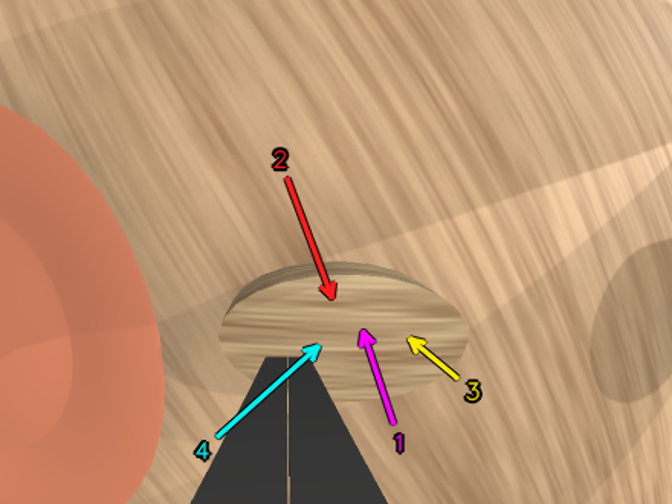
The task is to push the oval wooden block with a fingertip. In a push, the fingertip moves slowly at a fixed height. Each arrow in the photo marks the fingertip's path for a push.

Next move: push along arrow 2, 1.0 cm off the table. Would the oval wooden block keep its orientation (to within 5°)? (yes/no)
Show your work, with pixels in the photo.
The push goes from (287, 178) to (331, 297).
In the photo, it goes mostly down.
The center of mass is at (342, 328). Projected to the push's height, it's at (341, 324).
The push's line passes through the center of mass.
Pushing down, through the center of mass, slides it with almost no turn.
Answer: yes
